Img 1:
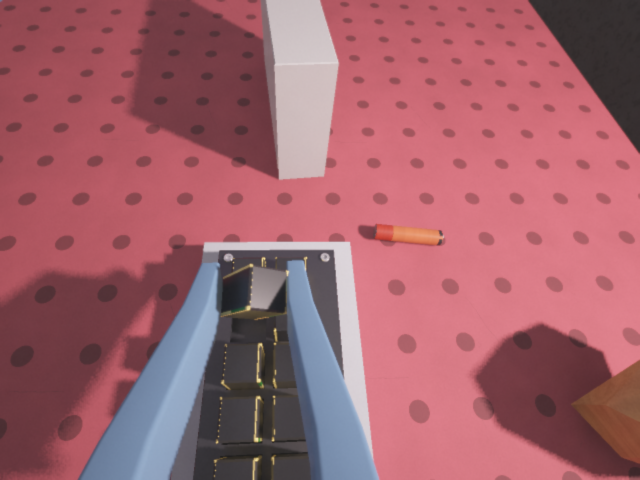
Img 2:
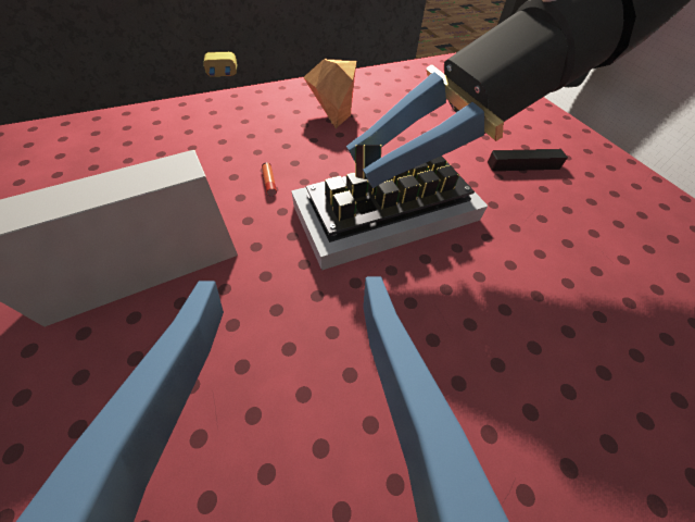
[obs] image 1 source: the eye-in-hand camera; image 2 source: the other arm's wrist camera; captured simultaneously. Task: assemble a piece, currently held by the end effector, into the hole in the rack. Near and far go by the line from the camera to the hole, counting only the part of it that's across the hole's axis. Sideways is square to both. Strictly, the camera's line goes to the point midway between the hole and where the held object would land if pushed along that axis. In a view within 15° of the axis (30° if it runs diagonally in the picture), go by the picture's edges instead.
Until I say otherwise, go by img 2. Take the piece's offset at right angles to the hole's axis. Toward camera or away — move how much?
1 mm away from the camera.

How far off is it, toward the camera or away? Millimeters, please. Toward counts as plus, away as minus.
+1 mm

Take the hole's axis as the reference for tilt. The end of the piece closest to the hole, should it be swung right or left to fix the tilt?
It should be swung left.

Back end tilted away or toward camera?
away

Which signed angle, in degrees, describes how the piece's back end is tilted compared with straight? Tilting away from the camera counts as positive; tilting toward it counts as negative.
+34°
